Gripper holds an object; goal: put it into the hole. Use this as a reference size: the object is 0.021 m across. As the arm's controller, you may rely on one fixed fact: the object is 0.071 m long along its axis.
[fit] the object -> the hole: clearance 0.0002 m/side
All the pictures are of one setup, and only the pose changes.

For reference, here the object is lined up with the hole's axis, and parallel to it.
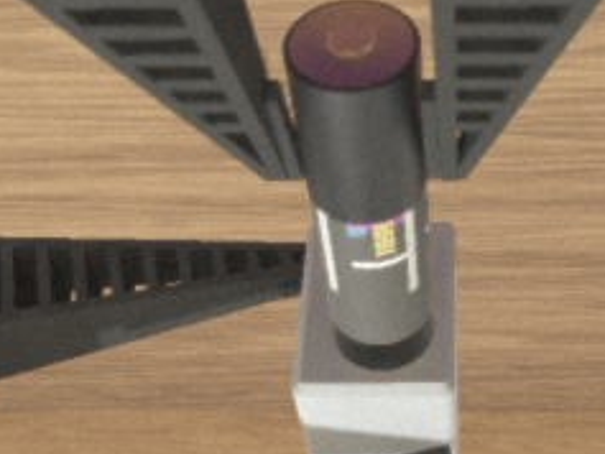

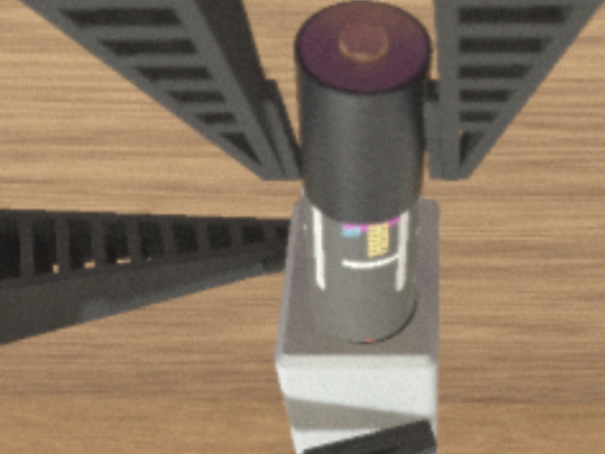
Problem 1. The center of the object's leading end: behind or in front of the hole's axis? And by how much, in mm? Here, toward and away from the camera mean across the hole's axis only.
in front, 4 mm

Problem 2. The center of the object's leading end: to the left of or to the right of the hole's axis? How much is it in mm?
left, 1 mm
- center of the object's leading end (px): (362, 297)
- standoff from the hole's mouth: 8 mm

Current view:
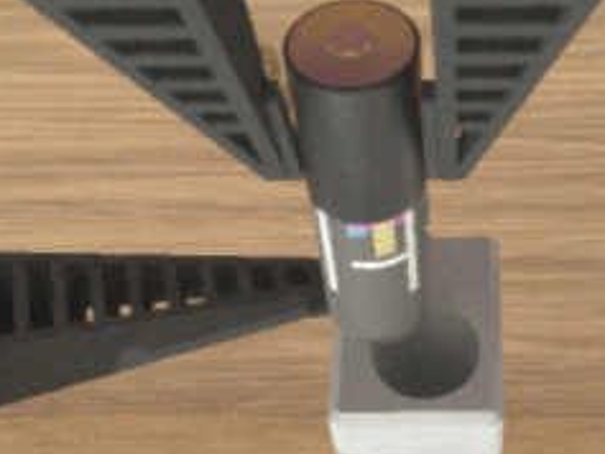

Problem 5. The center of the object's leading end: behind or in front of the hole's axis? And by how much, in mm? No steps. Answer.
behind, 12 mm

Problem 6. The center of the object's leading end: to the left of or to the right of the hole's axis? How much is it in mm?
left, 8 mm
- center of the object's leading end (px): (380, 300)
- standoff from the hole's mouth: 0 mm
